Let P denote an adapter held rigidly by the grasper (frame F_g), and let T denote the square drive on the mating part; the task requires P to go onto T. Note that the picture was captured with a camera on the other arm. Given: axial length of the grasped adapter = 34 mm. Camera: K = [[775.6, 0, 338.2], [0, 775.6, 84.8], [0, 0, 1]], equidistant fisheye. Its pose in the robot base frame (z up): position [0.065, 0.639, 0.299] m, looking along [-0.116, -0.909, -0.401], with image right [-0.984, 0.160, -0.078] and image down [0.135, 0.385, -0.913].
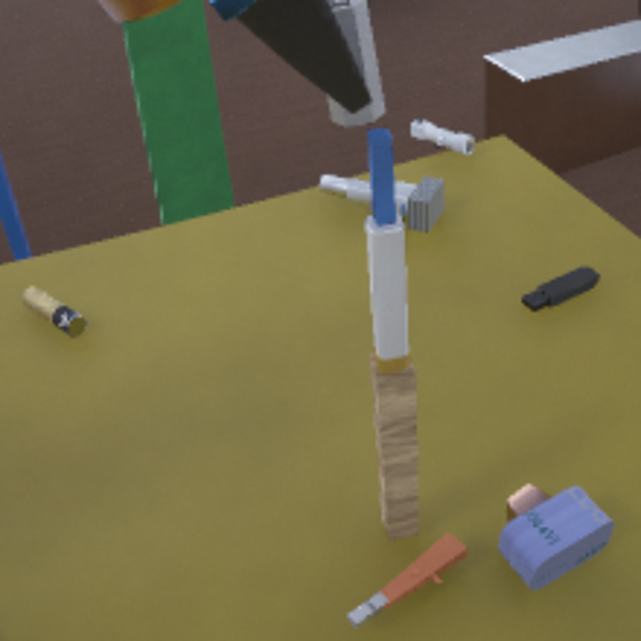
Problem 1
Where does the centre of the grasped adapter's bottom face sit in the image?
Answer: (358, 117)
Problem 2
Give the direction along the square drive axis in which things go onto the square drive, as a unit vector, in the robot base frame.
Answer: [0.00, 0.00, -1.00]
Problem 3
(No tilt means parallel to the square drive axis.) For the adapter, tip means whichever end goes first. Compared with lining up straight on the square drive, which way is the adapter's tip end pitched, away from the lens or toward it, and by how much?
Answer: Toward the lens, 6.5°
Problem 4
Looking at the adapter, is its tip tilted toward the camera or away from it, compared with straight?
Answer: toward
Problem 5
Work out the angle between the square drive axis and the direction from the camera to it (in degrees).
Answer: 62.7
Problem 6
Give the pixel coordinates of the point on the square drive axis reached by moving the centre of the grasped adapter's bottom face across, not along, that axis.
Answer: (378, 122)
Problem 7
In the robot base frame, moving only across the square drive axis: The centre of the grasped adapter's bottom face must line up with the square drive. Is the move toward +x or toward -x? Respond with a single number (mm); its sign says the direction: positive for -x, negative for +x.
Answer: 4.8
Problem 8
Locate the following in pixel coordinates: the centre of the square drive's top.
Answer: (379, 131)
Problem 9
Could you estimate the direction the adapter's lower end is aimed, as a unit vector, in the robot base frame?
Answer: [-0.08, 0.13, -0.99]
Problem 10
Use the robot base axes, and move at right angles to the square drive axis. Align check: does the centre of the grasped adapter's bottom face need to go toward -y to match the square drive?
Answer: No
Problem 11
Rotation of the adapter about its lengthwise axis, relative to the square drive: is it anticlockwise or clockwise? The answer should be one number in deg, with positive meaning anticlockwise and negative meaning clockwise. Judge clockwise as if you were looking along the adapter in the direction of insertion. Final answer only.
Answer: -6.6
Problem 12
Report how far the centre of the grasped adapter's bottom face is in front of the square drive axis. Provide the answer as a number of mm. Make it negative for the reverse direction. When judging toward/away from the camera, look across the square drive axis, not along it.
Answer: -3.9
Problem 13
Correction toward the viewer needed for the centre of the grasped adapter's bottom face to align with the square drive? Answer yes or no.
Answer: Yes
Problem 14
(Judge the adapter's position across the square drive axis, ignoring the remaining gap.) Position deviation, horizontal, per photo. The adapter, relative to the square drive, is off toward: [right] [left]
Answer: Left
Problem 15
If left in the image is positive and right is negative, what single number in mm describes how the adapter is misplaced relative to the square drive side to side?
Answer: +5.6 mm
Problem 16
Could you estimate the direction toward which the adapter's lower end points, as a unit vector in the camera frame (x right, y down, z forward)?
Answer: [0.18, 0.94, 0.29]
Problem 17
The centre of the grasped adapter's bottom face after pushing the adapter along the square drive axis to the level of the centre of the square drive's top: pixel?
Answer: (359, 126)
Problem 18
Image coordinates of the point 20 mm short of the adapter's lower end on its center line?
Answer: (346, 51)
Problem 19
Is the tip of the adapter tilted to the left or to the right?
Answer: The tip is tilted to the right.
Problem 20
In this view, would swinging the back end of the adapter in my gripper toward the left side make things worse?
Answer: Yes
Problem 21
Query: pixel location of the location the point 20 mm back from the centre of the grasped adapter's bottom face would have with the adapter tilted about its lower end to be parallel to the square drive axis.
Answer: (354, 53)
